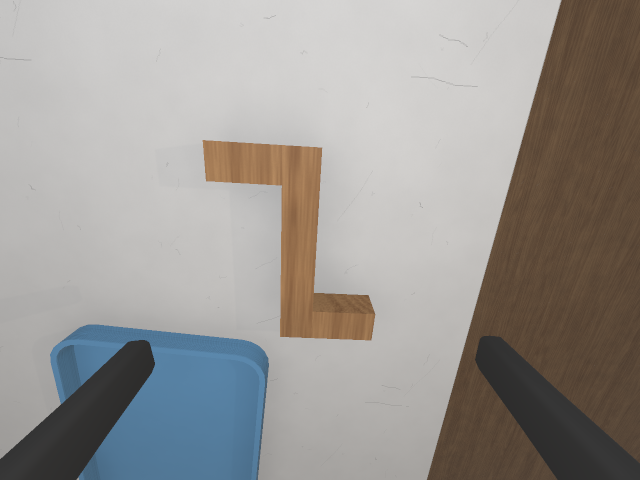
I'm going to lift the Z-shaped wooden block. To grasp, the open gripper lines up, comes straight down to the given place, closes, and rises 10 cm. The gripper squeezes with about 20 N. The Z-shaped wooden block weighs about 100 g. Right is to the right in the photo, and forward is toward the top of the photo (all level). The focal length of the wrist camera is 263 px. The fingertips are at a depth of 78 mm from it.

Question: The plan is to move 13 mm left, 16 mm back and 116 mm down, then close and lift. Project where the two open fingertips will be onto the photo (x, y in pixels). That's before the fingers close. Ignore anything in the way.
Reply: [232, 254] and [364, 253]

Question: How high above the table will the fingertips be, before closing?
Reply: 23 mm

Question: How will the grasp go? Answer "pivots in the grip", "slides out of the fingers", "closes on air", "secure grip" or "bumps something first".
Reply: secure grip

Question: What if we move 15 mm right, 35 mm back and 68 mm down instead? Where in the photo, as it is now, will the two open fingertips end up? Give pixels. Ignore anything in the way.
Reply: [259, 315] and [424, 313]

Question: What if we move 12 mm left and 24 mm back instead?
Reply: [131, 414] and [427, 409]

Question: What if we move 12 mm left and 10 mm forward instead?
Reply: [100, 325] and [440, 321]

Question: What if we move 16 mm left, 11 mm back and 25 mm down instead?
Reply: [155, 330] and [396, 327]

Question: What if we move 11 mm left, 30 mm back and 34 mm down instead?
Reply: [184, 352] and [396, 350]

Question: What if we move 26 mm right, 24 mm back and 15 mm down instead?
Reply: [258, 376] and [509, 372]

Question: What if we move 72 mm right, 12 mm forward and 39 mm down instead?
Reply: [372, 260] and [598, 258]

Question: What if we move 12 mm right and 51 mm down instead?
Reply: [240, 274] and [440, 272]
